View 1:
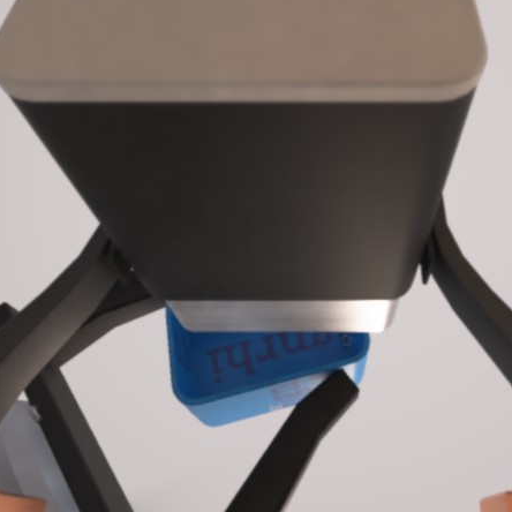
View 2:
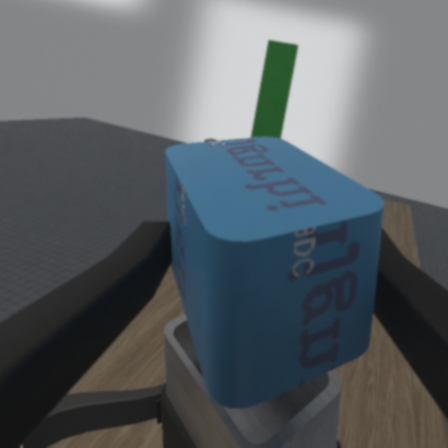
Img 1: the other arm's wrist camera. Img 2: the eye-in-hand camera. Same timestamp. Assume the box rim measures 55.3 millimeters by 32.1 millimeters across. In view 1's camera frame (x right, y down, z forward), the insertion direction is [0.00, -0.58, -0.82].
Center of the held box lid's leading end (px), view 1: [266, 322]
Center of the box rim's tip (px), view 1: [288, 272]
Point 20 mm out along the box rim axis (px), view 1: [292, 300]
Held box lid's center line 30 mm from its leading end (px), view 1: [274, 351]
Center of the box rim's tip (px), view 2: [246, 352]
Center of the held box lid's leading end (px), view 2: [255, 288]
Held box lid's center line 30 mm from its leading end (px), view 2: [257, 183]
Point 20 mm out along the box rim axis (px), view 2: [247, 296]
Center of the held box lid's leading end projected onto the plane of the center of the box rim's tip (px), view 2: [253, 379]
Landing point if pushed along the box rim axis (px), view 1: [255, 284]
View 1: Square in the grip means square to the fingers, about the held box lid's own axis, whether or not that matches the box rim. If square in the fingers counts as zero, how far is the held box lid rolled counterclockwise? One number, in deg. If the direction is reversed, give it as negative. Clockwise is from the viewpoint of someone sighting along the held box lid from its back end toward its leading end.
25
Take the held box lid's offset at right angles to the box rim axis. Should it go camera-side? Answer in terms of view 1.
No.
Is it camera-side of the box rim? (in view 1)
Yes.
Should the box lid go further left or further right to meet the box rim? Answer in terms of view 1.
right
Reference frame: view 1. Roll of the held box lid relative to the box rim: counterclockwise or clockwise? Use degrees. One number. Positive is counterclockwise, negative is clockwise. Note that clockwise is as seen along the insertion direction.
-15
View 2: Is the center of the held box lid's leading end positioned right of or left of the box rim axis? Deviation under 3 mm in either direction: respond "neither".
neither
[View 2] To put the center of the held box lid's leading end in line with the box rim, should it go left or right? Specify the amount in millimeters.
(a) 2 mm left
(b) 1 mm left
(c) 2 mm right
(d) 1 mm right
a
